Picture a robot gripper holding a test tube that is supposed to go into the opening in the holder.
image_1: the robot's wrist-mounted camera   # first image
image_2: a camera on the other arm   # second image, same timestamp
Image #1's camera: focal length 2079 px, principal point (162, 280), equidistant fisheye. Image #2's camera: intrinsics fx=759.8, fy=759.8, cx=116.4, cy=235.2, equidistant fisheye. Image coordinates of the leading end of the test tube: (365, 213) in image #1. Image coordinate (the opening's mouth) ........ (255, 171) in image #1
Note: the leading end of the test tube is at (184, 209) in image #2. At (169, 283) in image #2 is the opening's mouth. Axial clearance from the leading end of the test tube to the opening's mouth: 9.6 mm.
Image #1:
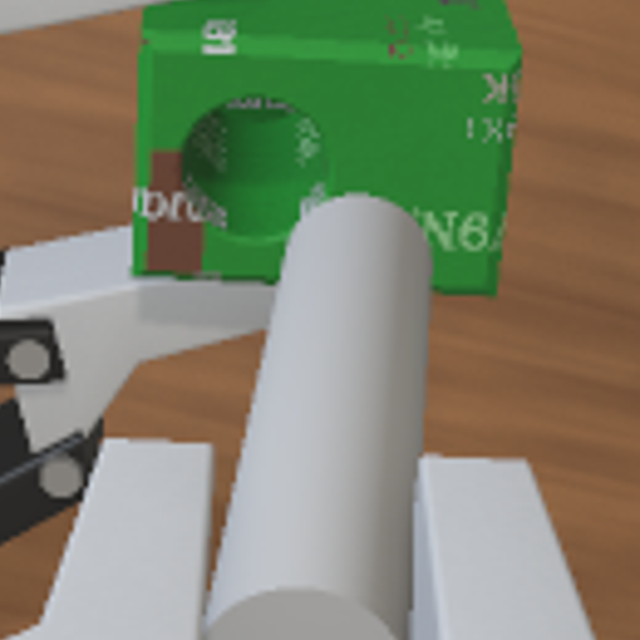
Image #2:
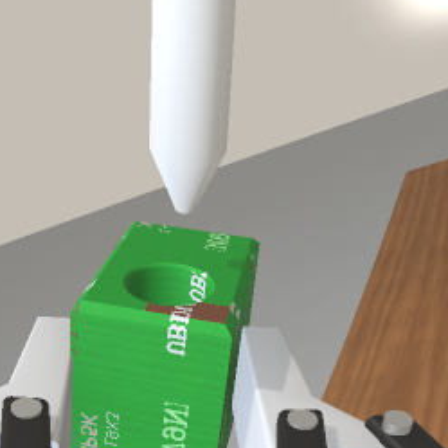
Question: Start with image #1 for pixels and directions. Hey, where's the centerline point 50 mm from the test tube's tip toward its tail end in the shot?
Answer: (330, 469)
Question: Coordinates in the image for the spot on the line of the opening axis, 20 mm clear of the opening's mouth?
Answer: (252, 252)
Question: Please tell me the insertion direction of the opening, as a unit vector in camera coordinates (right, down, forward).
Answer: [0.05, -0.41, 0.91]
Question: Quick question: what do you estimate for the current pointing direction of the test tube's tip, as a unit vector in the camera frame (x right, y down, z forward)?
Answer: [0.14, -0.40, 0.90]
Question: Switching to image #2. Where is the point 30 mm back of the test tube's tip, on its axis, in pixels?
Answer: (192, 45)
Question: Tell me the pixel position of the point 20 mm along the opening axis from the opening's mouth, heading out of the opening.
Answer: (176, 172)
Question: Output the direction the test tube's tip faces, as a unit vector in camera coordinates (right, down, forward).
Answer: [0.00, 0.87, 0.49]
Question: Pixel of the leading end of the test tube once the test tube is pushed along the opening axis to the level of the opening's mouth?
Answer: (181, 257)
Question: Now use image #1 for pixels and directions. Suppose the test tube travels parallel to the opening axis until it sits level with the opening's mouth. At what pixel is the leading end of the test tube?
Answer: (361, 176)
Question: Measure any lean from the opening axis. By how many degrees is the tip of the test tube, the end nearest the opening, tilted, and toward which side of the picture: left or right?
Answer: 5° to the right
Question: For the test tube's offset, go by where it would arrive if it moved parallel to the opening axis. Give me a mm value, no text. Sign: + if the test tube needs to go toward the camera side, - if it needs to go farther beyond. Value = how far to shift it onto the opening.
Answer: 1
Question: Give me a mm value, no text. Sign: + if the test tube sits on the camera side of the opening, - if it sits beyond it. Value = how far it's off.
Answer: -1
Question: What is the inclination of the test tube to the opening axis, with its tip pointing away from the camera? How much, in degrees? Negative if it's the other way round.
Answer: 1
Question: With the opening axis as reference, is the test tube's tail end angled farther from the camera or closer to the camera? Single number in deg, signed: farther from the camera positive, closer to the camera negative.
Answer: -1
